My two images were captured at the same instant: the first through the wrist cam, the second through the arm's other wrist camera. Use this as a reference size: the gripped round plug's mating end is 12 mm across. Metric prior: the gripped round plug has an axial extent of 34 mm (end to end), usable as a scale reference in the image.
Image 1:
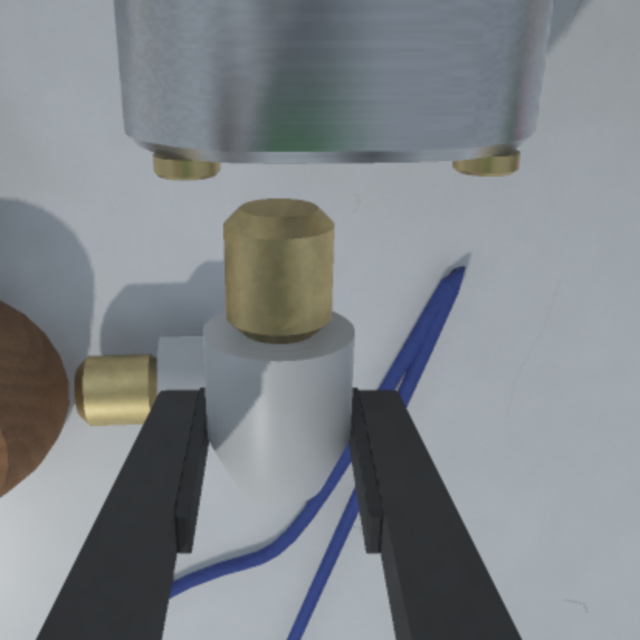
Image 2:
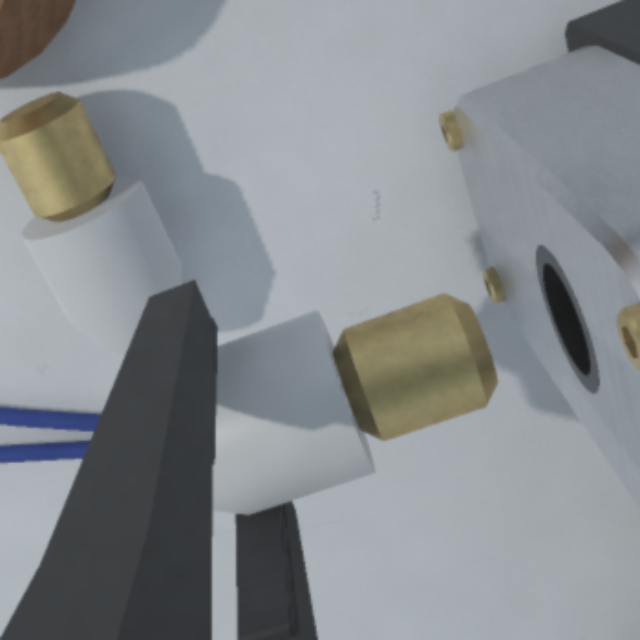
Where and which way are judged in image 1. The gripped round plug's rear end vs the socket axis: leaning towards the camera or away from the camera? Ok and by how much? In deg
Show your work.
Tip at [278, 207]
30 mm back along its center line: [278, 449]
If it were straight, that would be at [278, 449]
The difference has a component of 0.0 px towards the camera
At about 4.27 px/mm, that's 0.0 / 4.27 = 0.0 mm
Its rear end leans asin(0.0 / 30) = 0° that way
Answer: 0°
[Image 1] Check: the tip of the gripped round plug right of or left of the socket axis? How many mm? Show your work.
Tip at [278, 207], socket at [305, 111]
Gap along the axis ≈ 9.2 mm
Pushed straight in, it lands at [278, 117]
Its miss has a component of 26.6 px left
Scale that way ≈ 9.67 px/mm
Offset = 26.6 / 9.67 = 2.8 mm
Answer: Left, 2.8 mm
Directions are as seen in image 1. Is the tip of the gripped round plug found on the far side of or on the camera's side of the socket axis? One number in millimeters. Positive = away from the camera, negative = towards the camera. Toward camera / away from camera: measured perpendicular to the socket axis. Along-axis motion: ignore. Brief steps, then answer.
Image 1: tip at [278, 207], socket at [305, 111]
Image 2: tip at [482, 343], socket at [566, 319]
Let g be the gap along the axis, d the offset away from image 1's camera, and s the offset to the right in image 1
s ≈ -2.8 mm
In image 1 it looks 9.6 mm out along the axis: 0.99 g - 0.12 d = 9.6
In image 2 it looks -0.4 mm across the axis (down is positive): -0.46 d + 0.89 s = -0.4
Solving: g = 9.1 mm, d = -4.5 mm
Answer: -4.5
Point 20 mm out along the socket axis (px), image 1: [303, 290]
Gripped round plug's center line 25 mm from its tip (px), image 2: [244, 426]
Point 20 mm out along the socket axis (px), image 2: [378, 384]
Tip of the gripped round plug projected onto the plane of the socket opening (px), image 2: [575, 311]
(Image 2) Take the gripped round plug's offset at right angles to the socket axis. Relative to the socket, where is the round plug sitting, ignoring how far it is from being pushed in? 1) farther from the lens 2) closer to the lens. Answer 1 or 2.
2
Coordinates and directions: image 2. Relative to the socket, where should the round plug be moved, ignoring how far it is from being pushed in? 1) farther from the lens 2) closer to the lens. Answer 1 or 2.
1
